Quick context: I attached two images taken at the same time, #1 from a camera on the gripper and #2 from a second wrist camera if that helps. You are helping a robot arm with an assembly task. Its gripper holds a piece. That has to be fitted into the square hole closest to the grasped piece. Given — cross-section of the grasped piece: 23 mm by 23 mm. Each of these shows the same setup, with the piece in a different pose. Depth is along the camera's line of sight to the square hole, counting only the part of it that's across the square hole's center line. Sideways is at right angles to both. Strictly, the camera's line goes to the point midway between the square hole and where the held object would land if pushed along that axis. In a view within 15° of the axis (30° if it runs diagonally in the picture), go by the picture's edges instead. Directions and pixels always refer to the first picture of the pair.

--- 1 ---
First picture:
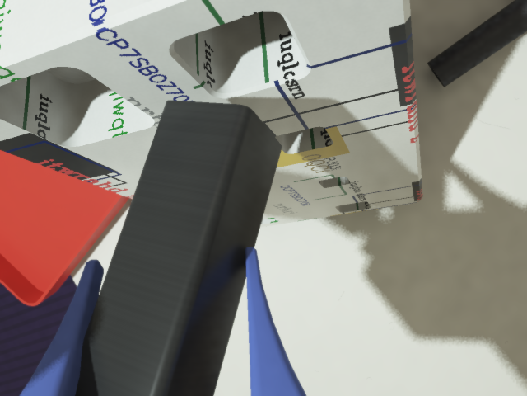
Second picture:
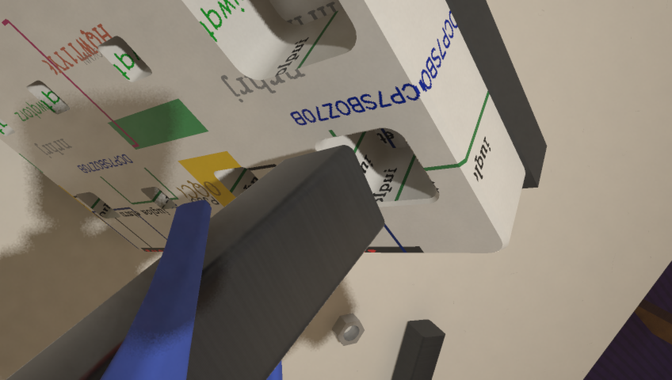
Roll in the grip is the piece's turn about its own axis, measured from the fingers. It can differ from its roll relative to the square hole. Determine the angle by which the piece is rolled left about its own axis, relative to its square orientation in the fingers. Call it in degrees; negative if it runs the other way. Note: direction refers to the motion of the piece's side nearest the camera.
+22
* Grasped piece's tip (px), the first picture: (226, 125)
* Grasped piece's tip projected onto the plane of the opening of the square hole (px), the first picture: (223, 77)

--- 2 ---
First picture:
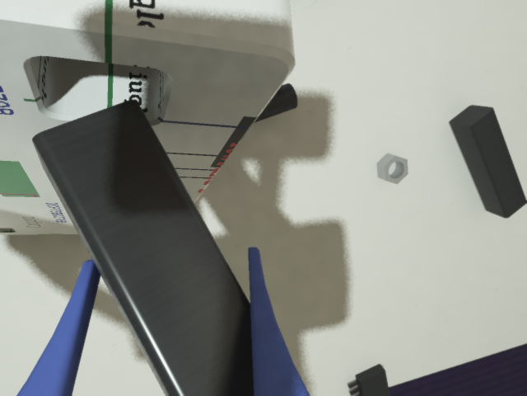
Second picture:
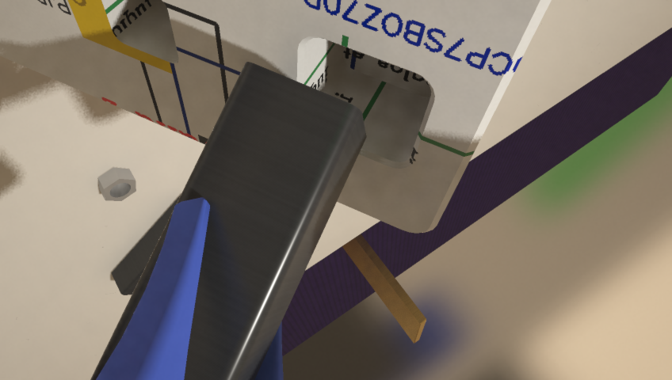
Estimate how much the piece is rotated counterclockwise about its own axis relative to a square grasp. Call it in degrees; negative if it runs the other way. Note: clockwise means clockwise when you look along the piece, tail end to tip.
-24
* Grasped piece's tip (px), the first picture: (88, 136)
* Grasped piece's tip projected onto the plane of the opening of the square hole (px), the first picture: (89, 111)
